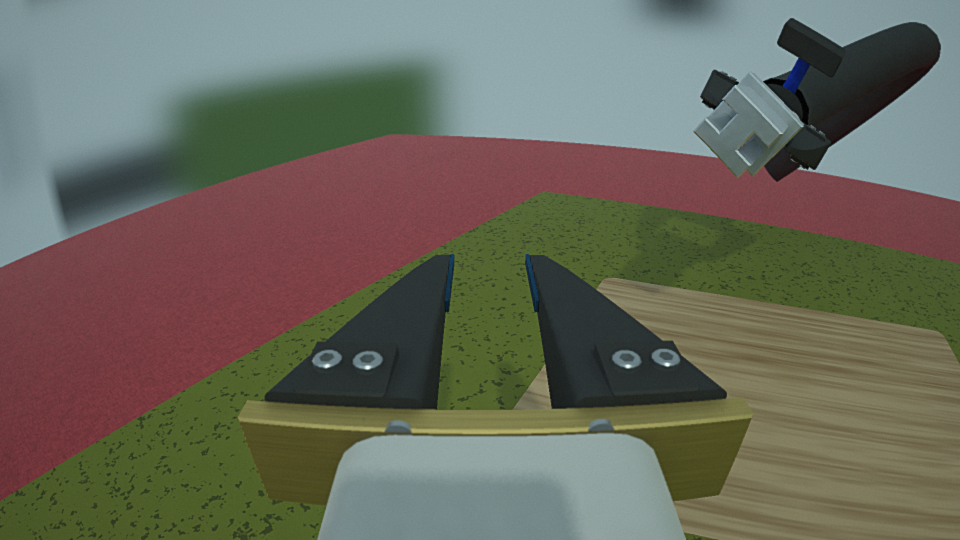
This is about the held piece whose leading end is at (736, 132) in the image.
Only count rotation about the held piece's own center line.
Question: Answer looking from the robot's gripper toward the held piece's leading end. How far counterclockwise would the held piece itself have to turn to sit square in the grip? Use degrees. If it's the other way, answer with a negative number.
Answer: -15
